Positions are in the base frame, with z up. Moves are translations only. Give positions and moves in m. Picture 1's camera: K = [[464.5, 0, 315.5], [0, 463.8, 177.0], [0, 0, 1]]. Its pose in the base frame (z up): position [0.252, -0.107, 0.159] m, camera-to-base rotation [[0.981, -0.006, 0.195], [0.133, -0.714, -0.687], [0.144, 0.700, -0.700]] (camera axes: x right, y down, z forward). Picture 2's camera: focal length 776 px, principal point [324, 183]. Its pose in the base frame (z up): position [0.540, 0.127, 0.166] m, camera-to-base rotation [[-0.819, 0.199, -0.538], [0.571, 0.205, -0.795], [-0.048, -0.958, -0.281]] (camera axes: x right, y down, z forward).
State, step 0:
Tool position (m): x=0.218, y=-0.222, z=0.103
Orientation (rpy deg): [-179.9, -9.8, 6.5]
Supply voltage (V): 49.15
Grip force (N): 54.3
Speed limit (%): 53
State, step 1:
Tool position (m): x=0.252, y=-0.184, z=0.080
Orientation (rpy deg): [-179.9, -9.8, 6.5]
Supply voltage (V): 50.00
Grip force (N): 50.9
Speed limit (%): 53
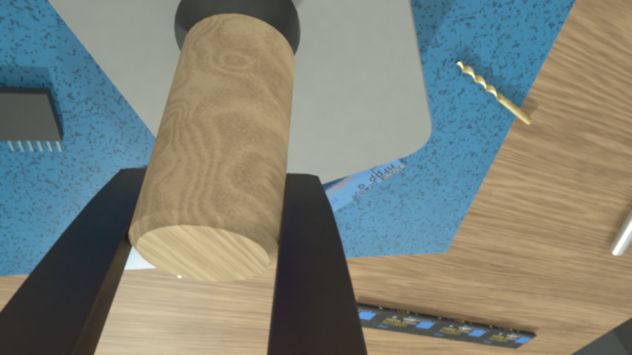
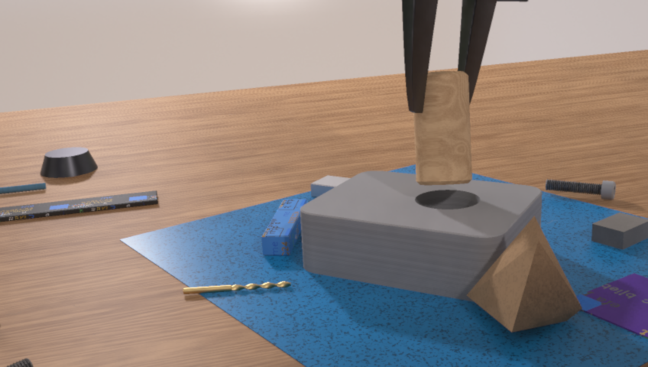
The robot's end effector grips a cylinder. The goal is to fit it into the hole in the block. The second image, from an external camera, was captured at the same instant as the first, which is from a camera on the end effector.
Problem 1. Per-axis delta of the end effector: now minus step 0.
x=0.034, y=0.038, z=-0.023

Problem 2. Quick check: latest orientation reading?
[-179.9, -9.8, 6.5]

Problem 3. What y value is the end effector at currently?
-0.184

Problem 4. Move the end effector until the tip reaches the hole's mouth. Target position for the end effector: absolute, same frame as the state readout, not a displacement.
x=0.252, y=-0.182, z=0.072
